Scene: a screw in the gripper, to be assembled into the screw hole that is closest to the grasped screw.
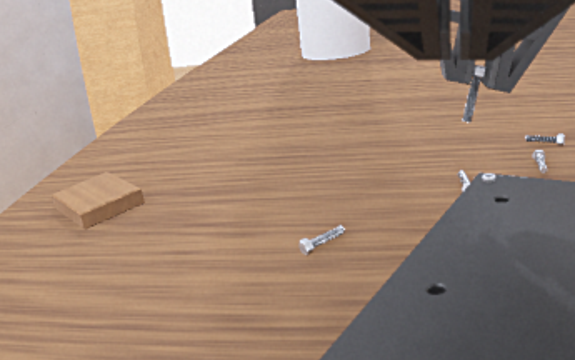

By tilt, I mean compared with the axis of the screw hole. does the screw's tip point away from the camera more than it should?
no

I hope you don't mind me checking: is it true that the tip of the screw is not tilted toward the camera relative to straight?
No

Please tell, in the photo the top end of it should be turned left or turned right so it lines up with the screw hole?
left

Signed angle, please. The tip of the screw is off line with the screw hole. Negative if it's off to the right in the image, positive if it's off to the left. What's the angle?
15.1°

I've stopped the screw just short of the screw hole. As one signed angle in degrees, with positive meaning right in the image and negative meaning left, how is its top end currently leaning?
15.1°

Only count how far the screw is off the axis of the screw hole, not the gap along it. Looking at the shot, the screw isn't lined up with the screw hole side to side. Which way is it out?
Left

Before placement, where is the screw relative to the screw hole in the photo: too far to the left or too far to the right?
It's too far to the left.

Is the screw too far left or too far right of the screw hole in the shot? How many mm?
Left, 9.5 mm
